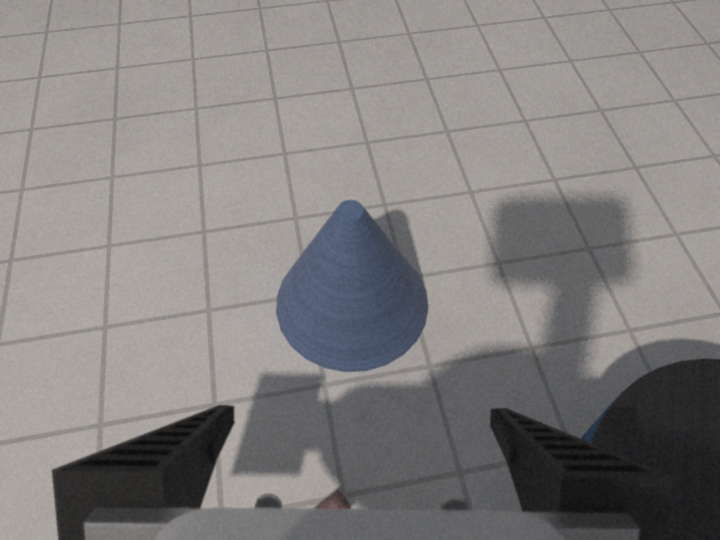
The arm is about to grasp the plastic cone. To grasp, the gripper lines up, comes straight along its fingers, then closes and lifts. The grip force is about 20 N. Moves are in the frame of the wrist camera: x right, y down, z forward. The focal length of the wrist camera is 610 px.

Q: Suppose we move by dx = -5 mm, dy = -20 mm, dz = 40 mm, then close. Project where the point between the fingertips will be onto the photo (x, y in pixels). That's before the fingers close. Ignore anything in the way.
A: (348, 331)

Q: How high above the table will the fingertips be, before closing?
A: 8 mm

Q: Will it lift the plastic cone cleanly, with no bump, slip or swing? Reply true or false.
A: false

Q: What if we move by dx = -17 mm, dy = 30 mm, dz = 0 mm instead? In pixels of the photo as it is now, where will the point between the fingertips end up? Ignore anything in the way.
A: (303, 519)

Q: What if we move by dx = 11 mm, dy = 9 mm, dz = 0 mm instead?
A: (400, 447)

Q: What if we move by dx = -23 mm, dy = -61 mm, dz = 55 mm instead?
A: (300, 219)
